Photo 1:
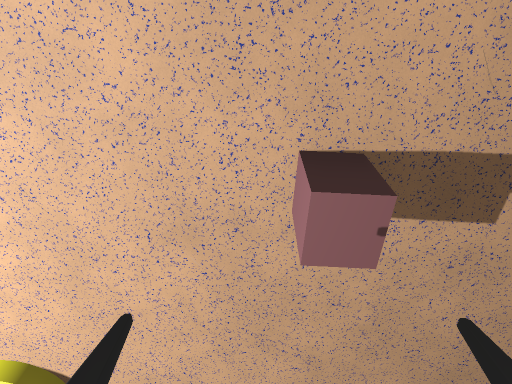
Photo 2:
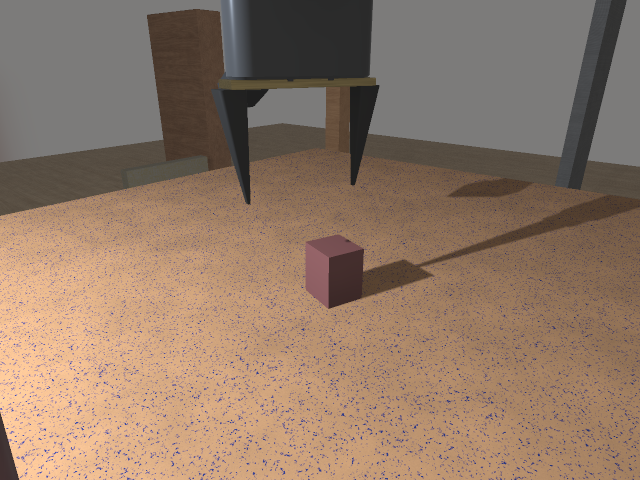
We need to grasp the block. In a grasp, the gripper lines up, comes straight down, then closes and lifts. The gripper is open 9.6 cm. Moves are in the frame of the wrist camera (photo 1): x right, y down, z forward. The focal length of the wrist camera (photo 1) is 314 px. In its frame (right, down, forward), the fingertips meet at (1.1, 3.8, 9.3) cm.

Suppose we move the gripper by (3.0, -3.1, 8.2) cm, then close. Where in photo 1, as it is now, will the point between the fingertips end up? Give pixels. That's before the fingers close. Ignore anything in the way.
(329, 203)

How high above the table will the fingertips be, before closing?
1.1 cm

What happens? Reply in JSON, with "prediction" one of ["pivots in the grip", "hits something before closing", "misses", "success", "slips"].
{"prediction": "success"}
